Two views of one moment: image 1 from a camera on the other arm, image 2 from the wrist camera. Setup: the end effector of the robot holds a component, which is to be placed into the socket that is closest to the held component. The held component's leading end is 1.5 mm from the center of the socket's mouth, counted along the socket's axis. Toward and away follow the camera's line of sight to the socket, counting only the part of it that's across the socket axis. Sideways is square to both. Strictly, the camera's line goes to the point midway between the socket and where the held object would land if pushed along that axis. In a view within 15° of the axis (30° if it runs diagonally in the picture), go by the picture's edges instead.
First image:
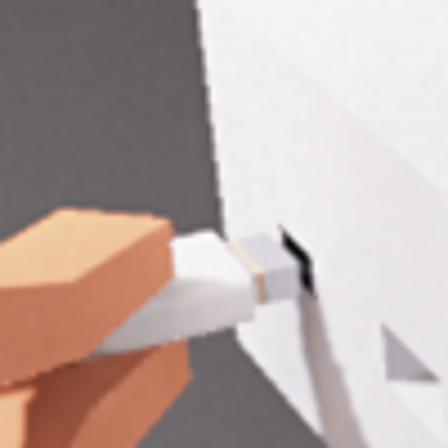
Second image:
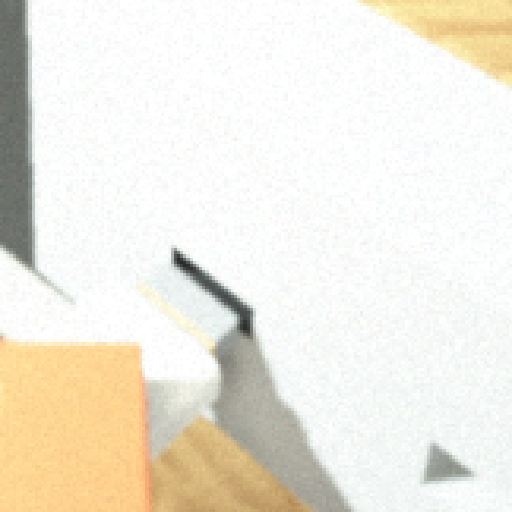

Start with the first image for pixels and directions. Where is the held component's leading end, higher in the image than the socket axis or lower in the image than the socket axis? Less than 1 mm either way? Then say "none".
none
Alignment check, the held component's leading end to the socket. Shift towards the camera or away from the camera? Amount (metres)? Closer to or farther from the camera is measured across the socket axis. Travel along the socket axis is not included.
0.000 m
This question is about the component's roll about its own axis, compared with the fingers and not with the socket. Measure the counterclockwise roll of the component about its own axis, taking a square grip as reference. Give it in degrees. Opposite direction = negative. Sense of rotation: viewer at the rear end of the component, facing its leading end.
0
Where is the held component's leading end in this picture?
(284, 263)
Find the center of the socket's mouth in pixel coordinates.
(297, 260)
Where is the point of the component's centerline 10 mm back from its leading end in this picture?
(197, 284)
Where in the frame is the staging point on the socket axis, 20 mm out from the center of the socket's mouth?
(122, 301)
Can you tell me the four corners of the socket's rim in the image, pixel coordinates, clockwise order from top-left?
(278, 221), (312, 256), (317, 301), (282, 264)
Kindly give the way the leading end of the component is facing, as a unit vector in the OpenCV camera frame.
[0.92, -0.21, 0.33]
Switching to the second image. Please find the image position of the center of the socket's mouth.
(211, 291)
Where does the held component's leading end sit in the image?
(201, 300)
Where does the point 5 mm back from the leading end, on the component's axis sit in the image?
(169, 329)
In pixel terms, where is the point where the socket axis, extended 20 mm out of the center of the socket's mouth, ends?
(75, 415)
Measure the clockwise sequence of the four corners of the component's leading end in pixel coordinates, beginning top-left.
(168, 261), (238, 317), (236, 340), (166, 284)
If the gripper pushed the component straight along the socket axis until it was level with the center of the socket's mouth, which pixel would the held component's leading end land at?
(211, 291)
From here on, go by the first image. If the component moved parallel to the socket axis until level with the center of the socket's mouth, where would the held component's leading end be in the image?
(297, 260)
